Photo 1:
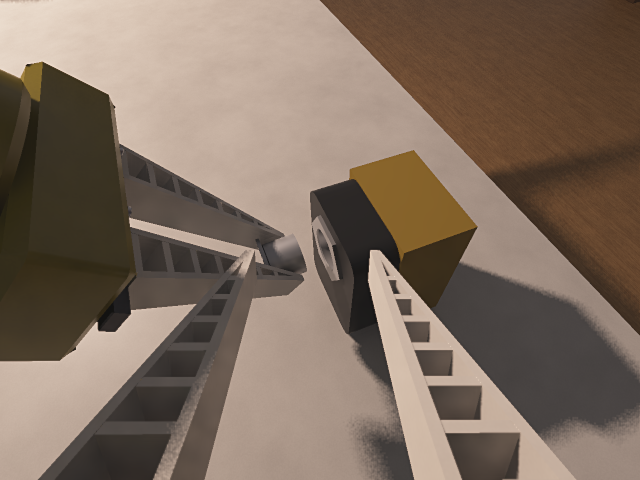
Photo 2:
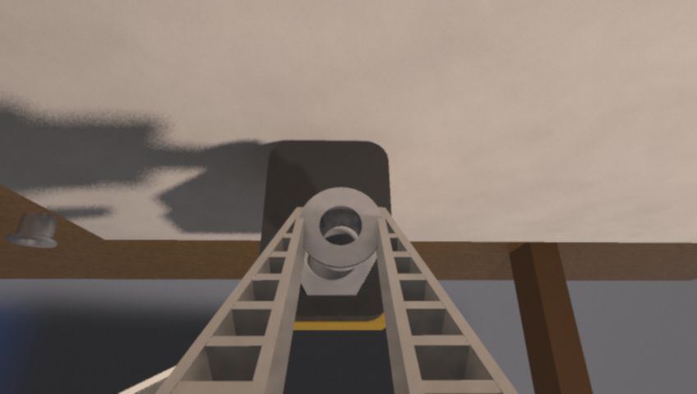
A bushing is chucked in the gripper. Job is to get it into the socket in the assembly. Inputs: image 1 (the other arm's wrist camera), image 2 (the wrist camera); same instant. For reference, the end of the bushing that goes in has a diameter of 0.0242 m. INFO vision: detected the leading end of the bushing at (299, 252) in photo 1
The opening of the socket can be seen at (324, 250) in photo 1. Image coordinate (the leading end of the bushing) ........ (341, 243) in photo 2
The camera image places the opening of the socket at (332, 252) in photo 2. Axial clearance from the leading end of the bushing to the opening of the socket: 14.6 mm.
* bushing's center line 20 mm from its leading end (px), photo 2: (340, 226)

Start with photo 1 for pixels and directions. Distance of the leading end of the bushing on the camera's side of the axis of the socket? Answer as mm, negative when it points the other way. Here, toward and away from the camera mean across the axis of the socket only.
-2.2

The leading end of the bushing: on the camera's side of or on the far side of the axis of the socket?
far side
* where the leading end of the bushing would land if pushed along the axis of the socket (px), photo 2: (340, 252)
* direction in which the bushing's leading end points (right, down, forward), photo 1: [0.92, -0.35, 0.17]
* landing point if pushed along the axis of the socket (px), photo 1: (322, 245)
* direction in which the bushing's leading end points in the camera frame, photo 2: [-0.01, 0.44, 0.90]
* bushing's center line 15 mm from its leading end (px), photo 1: (275, 261)

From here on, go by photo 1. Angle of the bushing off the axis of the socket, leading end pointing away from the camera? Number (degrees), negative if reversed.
-2
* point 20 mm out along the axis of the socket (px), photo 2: (331, 240)

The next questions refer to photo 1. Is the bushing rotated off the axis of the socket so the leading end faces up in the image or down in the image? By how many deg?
up, 2 deg

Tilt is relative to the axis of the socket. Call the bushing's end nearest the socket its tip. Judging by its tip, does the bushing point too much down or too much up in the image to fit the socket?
up
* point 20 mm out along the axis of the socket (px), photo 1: (293, 260)
